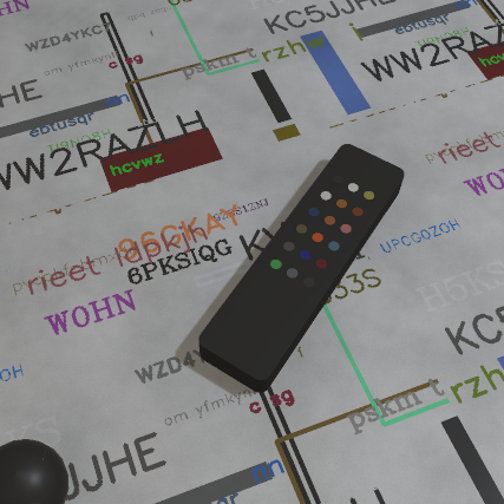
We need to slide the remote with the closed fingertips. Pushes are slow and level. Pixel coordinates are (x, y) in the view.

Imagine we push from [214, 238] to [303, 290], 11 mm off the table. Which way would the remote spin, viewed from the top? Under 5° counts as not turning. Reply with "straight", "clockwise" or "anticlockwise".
anticlockwise
